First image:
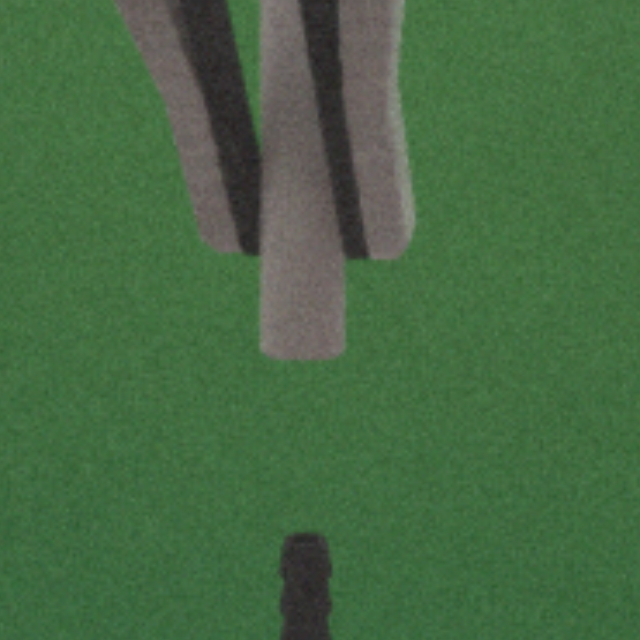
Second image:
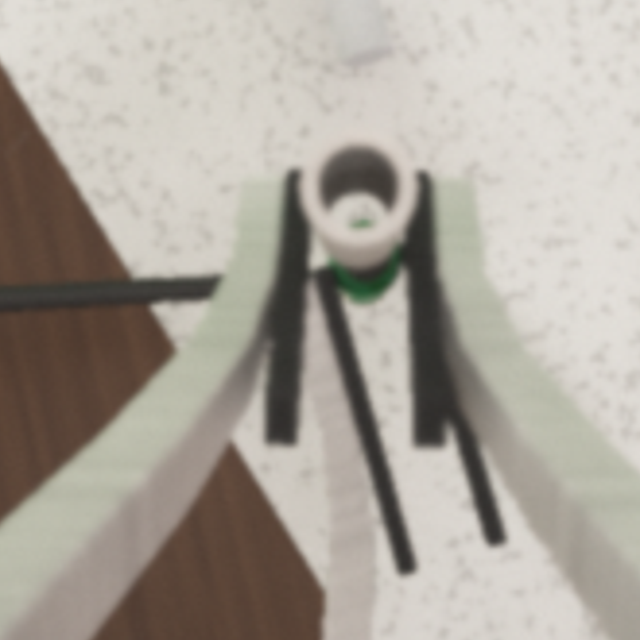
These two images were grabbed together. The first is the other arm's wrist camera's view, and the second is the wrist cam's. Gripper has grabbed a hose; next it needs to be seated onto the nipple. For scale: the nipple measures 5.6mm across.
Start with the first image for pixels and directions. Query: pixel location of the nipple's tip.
[305, 539]
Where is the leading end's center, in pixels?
[302, 353]
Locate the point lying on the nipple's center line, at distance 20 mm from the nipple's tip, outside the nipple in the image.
[305, 344]
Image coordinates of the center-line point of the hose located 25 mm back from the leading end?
[303, 97]
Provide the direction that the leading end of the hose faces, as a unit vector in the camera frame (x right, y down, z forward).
[0.00, 0.98, 0.20]
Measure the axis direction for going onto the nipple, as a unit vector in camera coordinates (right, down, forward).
[0.00, 0.98, 0.20]
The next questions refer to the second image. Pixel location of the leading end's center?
[358, 224]
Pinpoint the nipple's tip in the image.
[366, 252]
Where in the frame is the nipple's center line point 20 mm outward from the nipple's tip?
[367, 243]
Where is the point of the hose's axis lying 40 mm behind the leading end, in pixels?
[358, 190]
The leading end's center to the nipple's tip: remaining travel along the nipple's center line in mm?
19 mm
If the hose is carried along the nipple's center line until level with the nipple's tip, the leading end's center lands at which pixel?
[358, 235]
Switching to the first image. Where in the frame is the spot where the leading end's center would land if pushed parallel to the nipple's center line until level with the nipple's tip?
[302, 532]
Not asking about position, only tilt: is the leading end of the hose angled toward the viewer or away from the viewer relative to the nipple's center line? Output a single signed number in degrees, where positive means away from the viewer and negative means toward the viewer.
0
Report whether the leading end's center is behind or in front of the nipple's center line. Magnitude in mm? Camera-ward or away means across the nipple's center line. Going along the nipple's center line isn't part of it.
behind, 2 mm
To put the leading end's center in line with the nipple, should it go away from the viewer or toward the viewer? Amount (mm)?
toward, 2 mm
